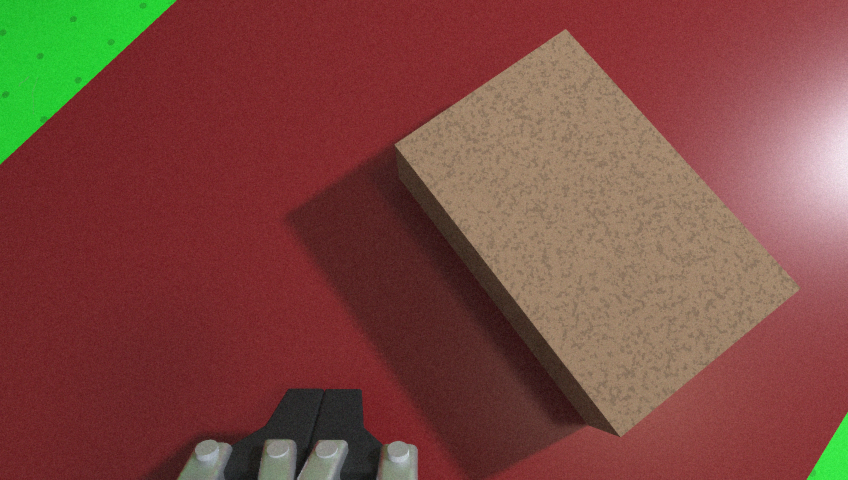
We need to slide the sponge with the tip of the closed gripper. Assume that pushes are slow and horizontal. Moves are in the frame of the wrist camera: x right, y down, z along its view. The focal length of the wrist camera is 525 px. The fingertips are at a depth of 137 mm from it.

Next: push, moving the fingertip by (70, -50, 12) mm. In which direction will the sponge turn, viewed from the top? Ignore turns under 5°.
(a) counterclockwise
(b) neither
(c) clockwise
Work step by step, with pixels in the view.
The push goes from (326, 412) to (581, 221).
In the view, it goes mostly right.
The center of mass is at (576, 226). Projected to the push's height, it's at (580, 223).
The push's line passes through the center of mass.
Pushing right, through the center of mass, slides it with almost no turn.
Answer: b
